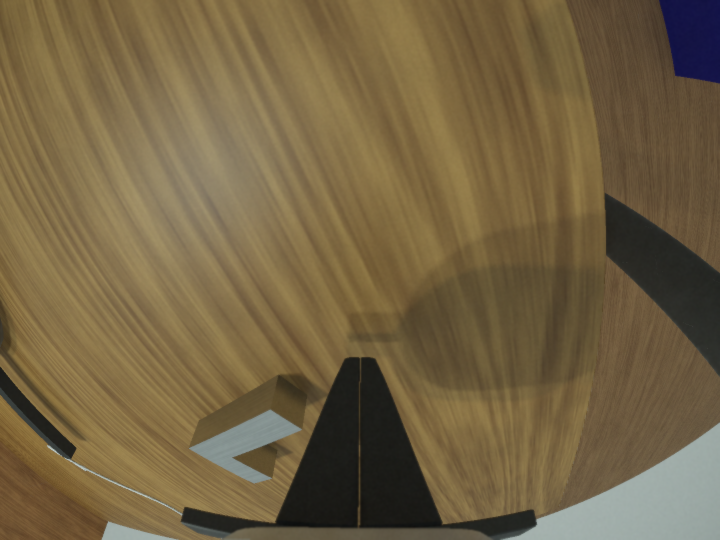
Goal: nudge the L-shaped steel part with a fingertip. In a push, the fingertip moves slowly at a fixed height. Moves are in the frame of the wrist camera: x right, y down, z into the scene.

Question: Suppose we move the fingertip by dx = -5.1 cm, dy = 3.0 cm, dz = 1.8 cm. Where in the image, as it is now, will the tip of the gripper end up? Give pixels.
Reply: [256, 405]

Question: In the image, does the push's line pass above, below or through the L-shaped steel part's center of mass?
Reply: Above it

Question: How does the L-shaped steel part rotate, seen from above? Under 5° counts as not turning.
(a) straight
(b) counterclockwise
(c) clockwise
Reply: b

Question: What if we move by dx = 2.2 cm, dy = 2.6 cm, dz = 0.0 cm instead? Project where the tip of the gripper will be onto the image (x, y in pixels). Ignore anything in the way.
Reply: [410, 416]

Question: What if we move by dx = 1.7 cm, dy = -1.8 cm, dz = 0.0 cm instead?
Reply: [402, 318]
